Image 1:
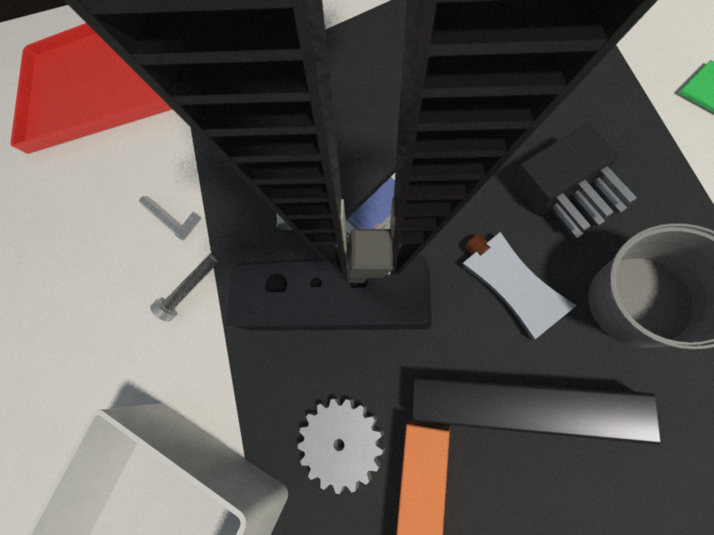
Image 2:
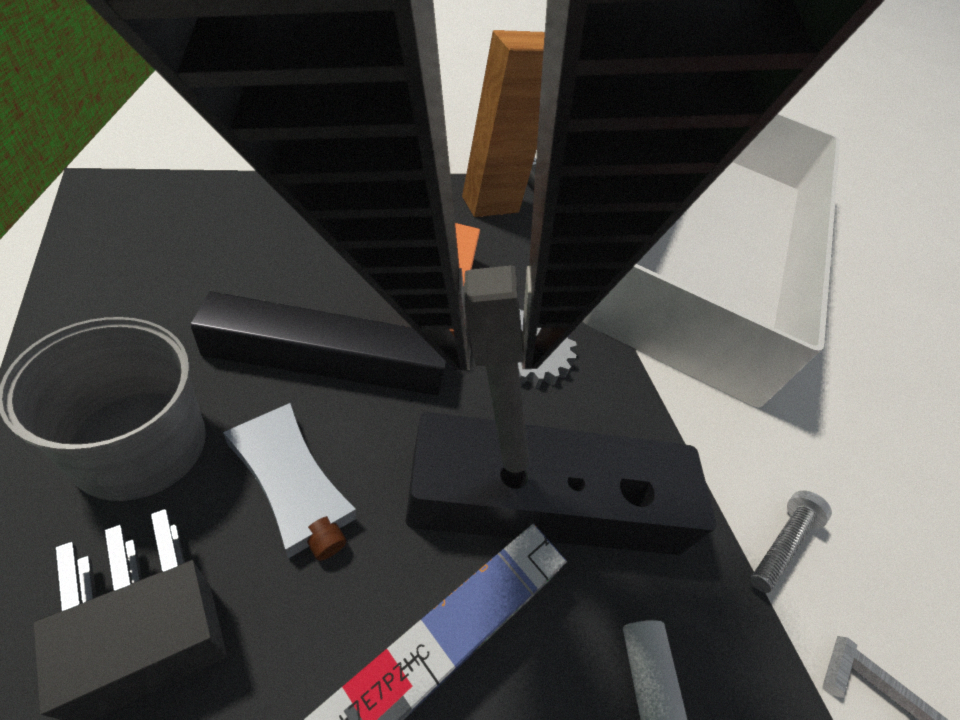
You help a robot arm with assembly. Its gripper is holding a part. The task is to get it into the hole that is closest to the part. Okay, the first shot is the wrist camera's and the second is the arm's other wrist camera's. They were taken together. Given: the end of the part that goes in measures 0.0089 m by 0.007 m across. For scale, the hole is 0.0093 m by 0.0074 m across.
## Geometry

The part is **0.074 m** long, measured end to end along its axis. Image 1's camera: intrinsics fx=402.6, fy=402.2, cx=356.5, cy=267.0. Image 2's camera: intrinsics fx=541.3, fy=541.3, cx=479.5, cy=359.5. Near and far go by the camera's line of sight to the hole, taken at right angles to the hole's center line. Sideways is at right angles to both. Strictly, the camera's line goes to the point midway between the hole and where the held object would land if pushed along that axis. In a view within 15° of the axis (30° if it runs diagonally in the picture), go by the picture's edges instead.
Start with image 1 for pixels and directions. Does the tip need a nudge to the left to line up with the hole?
yes
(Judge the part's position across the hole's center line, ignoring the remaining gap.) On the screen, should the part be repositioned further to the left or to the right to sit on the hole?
It should be repositioned further to the left.
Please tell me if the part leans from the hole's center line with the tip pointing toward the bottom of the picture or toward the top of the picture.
up
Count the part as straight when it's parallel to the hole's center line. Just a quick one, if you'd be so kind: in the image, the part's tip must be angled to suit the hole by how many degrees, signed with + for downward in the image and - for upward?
+6°
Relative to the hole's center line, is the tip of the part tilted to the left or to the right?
left
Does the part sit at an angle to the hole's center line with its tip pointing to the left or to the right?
left
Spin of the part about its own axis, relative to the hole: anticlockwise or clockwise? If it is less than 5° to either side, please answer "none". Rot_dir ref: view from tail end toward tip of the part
none
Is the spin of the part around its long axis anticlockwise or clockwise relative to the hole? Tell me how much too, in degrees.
anticlockwise, 1°
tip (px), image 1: (356, 277)
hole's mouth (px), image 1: (357, 282)
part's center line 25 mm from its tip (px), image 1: (360, 270)
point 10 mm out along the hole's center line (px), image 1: (352, 277)
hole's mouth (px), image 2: (513, 475)
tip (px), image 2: (516, 461)
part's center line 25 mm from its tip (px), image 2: (509, 413)
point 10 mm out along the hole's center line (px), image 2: (520, 461)
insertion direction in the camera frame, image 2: [-0.18, 0.62, 0.77]
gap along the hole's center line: 10.1 mm
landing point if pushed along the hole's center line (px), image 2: (509, 474)
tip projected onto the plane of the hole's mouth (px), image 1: (361, 282)
